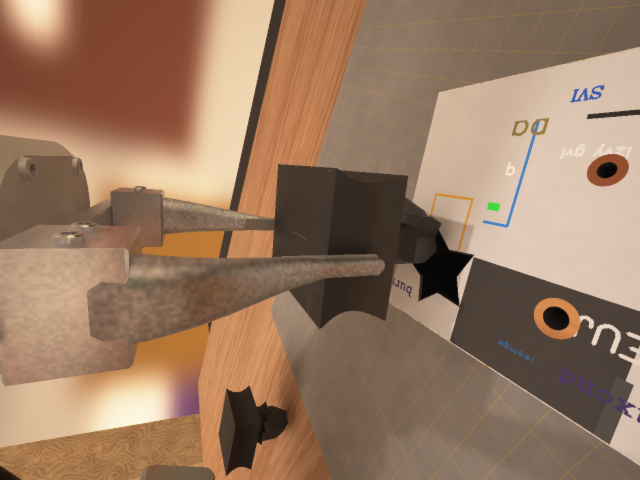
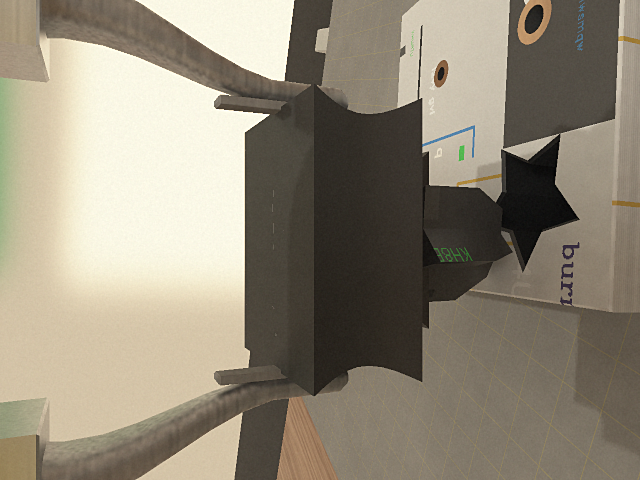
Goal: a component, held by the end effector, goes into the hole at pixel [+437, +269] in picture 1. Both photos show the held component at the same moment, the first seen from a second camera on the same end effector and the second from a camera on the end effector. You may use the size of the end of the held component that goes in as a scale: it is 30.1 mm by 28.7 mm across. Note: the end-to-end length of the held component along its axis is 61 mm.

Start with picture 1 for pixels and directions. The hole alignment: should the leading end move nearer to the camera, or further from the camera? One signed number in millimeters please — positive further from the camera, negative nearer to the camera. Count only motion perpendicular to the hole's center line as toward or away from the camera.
-7

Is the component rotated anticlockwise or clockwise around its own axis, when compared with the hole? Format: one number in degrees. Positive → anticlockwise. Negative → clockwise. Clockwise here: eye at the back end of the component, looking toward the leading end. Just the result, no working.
0

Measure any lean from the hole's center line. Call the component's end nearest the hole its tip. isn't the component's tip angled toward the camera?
yes

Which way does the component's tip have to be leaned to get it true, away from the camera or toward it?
Away

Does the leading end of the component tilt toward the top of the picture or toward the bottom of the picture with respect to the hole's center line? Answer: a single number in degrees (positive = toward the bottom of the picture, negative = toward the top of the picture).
-5
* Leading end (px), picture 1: (425, 233)
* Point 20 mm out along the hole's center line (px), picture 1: (401, 267)
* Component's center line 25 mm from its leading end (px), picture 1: (378, 232)
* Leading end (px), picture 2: (486, 239)
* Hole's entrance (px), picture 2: (525, 200)
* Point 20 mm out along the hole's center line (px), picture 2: (455, 193)
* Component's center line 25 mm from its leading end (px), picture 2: (408, 239)
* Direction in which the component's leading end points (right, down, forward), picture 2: [0.91, 0.00, 0.40]
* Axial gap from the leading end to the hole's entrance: 1 mm
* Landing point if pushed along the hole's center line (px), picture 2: (490, 240)
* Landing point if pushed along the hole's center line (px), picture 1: (427, 233)

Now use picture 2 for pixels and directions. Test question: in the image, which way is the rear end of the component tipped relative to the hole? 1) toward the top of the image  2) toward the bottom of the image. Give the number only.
2
